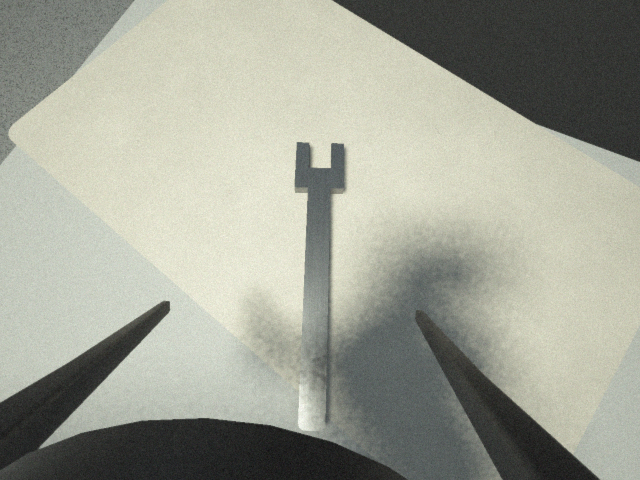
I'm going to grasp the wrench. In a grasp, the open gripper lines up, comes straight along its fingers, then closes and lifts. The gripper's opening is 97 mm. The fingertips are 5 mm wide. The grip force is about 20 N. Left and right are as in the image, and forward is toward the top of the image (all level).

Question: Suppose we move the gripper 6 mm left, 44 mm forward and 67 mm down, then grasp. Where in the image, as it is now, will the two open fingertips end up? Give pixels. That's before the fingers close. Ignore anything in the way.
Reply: [211, 246] and [371, 252]

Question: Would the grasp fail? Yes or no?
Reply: Yes
